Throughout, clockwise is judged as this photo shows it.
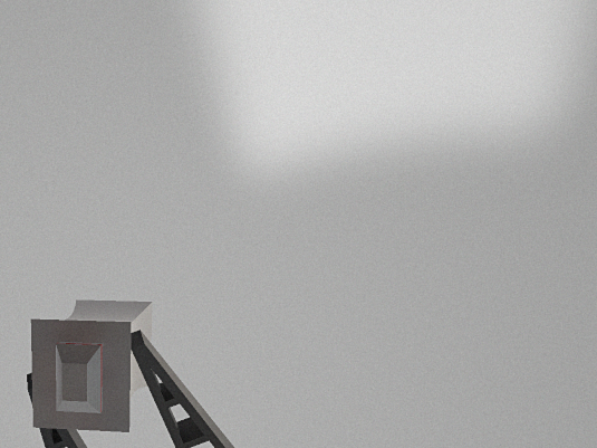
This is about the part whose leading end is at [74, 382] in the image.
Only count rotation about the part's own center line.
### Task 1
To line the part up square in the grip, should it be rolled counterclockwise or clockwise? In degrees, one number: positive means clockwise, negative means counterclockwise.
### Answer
-22.8

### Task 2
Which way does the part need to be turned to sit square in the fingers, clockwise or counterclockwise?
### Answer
Counterclockwise
